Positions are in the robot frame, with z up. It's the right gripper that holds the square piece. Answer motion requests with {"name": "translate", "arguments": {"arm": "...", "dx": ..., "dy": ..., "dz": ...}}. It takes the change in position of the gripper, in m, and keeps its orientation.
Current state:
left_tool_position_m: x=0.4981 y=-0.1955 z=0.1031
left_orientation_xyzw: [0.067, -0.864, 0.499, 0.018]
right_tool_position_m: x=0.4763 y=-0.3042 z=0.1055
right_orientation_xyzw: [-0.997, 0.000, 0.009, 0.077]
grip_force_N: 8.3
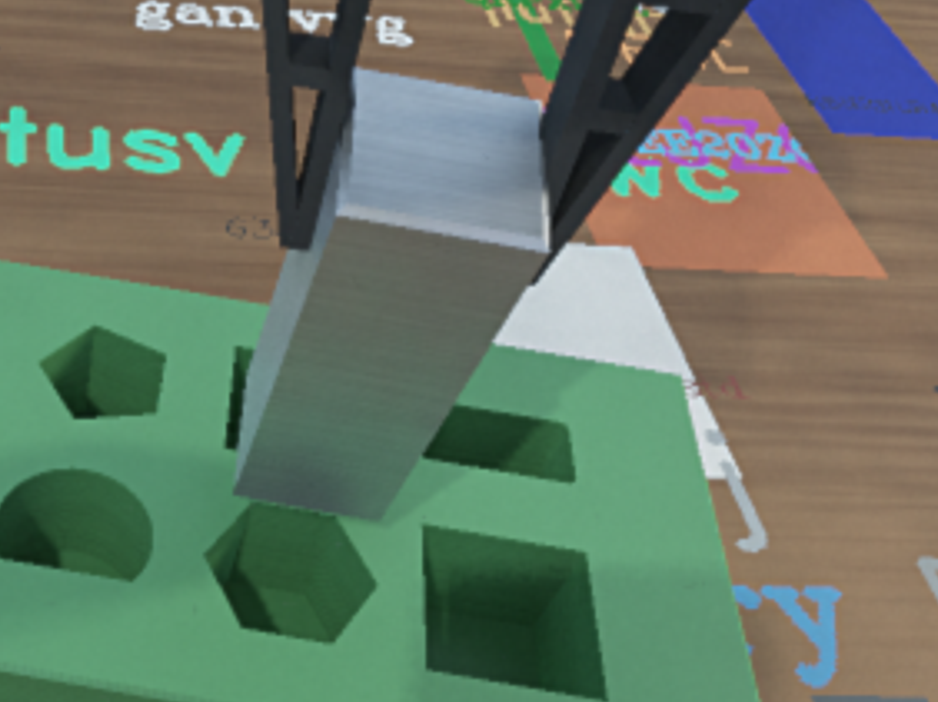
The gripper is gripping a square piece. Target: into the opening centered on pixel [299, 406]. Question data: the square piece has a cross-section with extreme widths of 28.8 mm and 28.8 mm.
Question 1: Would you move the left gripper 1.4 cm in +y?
{"name": "translate", "arguments": {"arm": "left", "dx": 0.0000, "dy": 0.0140, "dz": 0.0000}}

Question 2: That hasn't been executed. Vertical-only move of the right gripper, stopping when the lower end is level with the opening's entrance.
{"name": "translate", "arguments": {"arm": "right", "dx": 0.0000, "dy": 0.0000, "dz": -0.0111}}
